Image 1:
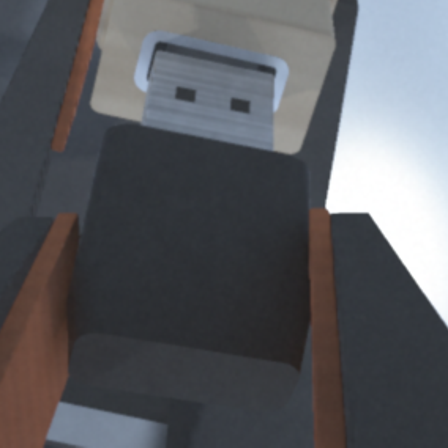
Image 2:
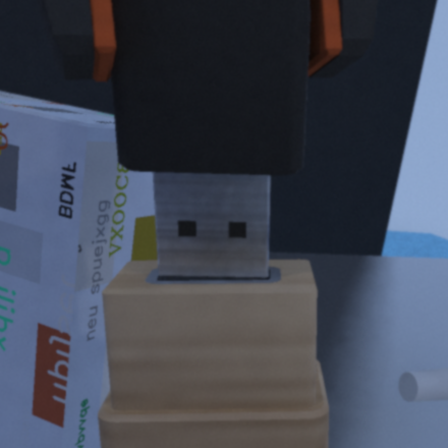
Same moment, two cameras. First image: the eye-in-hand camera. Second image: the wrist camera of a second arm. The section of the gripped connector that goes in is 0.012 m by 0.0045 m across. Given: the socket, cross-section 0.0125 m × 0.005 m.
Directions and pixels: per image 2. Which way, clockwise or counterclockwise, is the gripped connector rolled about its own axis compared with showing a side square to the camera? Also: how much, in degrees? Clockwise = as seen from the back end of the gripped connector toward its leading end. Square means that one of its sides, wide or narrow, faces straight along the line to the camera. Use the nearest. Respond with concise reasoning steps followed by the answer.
Across its leading end, its midline runs from (161, 268) to (268, 271)
Square to the camera, that would run from (160, 270) to (267, 269)
So it's rolled about 5° clockwise
Final answer: Clockwise, 5°

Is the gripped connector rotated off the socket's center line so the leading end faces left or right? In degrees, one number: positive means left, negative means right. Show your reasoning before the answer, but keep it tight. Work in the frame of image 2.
Leading end at (214, 270)
20 mm back along its center line: (211, 85)
If it were straight, that would be at (208, 83)
The difference has a component of 2.9 px right
At about 9.94 px/mm, that's 2.9 / 9.94 = 0.3 mm
Its back end leans asin(0.3 / 20) = 1° that way, so its leading end points left
Final answer: 1

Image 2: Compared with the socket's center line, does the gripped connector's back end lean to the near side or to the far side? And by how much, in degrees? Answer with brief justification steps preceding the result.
If it were straight, the gripped connector would be seen about 76° from end-on
It's seen about 66° from end-on
Its back end leans 76 - 66 = 10° to the near side, so its leading end points to the far side
Final answer: Near side, 10°

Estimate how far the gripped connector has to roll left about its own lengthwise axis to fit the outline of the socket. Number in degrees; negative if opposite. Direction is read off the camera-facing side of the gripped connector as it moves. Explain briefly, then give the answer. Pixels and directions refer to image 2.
Across its leading end, its midline runs from (161, 268) to (268, 271)
Matched to the socket, that would run from (161, 268) to (268, 271)
So it's rolled about 0°
Final answer: 0

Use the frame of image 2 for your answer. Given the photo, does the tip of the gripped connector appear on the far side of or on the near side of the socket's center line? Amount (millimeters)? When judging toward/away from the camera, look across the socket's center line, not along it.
0.0 mm

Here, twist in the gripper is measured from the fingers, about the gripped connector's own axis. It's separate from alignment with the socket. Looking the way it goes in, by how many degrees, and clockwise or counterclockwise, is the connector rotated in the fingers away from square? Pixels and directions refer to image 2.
It's rotated 17° clockwise away from square.

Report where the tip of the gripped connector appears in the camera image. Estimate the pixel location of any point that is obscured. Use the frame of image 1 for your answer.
(211, 77)

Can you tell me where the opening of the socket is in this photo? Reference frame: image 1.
(211, 74)

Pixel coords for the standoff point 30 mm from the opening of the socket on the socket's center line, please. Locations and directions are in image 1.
(190, 286)

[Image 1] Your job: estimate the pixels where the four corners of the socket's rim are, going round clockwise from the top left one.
(155, 39), (278, 67), (265, 108), (145, 81)

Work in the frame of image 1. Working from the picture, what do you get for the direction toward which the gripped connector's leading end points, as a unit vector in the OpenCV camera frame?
[0.00, -0.58, 0.82]

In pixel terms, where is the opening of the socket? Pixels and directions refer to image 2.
(214, 275)

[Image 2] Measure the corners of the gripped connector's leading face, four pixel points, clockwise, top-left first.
(163, 261), (268, 263), (268, 279), (158, 277)

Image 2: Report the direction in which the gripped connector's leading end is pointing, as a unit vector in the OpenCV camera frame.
[-0.04, 0.90, 0.44]

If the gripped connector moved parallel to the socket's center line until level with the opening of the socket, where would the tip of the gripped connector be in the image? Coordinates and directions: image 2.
(215, 275)

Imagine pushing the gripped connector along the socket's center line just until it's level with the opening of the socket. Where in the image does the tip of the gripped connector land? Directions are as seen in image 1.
(211, 74)
